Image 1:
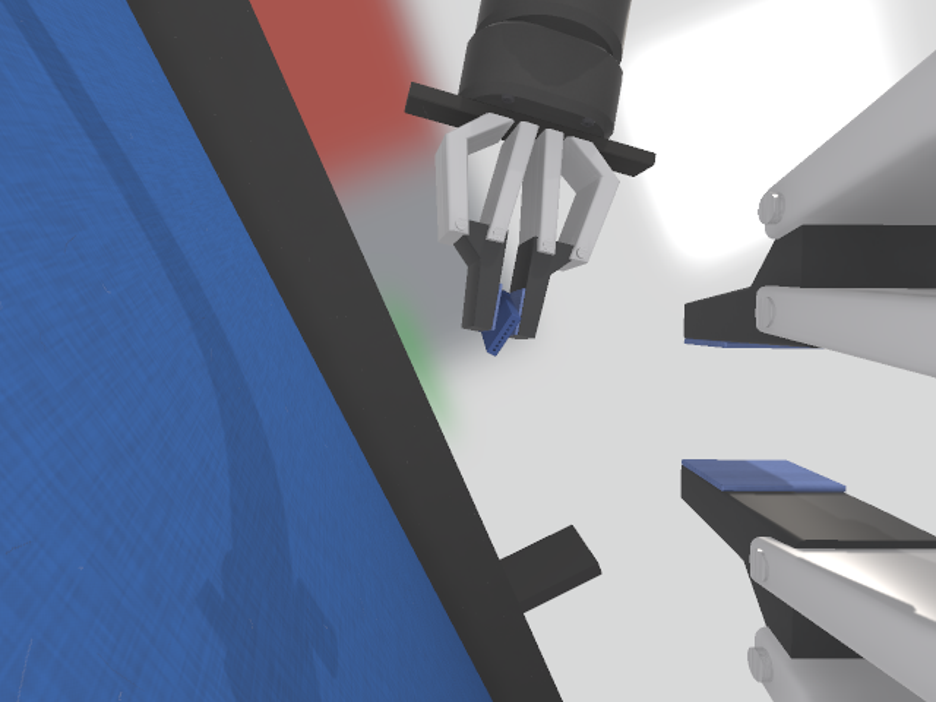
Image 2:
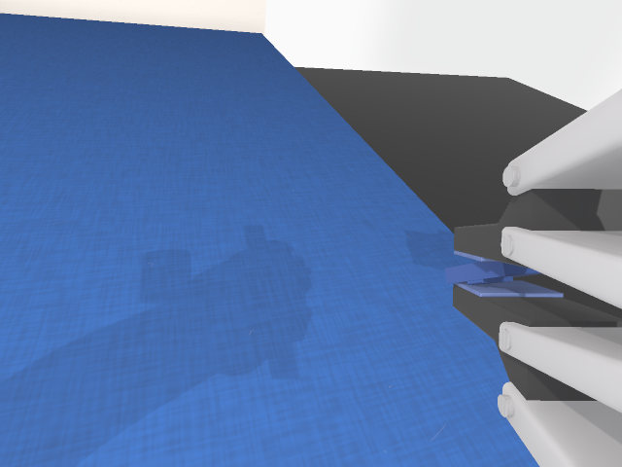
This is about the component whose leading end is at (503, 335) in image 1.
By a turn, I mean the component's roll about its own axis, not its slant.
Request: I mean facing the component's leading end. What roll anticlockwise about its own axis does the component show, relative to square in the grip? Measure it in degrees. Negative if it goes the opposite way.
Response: -16

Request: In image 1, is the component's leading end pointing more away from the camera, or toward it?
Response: Toward

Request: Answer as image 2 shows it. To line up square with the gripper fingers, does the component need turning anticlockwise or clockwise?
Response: Clockwise

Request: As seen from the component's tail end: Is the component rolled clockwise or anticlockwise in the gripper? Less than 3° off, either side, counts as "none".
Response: Anticlockwise

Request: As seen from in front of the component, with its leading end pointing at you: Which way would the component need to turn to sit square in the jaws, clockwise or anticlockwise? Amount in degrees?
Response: Anticlockwise, 16°
